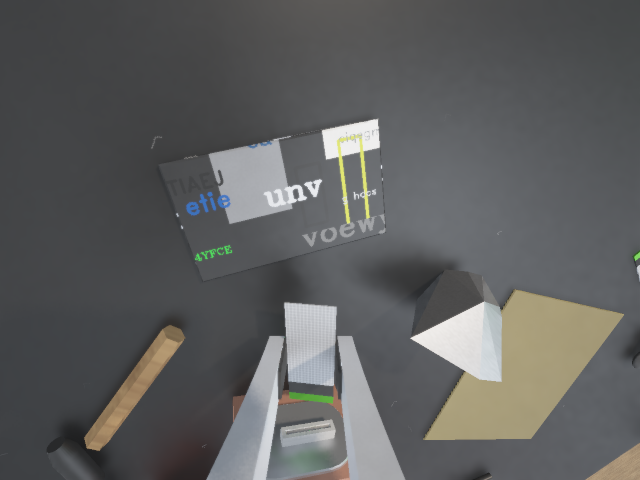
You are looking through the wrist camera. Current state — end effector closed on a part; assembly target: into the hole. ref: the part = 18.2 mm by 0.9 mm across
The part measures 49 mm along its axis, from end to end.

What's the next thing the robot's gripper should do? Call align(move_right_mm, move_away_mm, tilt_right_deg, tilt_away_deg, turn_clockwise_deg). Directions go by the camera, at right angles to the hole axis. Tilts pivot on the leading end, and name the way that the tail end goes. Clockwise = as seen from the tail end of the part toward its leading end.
align(0.6, -4.8, 6, 5, -22)
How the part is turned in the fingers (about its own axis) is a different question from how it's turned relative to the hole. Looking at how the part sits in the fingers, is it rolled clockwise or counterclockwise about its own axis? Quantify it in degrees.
Clockwise, 7°
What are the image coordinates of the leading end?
(311, 400)
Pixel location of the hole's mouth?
(308, 428)
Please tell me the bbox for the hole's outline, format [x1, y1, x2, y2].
[286, 423, 330, 433]
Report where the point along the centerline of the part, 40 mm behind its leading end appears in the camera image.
(310, 325)
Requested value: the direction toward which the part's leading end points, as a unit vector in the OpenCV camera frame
[0.00, 0.89, 0.46]
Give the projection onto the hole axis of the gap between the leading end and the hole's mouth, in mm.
10.9 mm
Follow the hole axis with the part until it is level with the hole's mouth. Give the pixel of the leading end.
(308, 418)
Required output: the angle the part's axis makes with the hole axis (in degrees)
8°
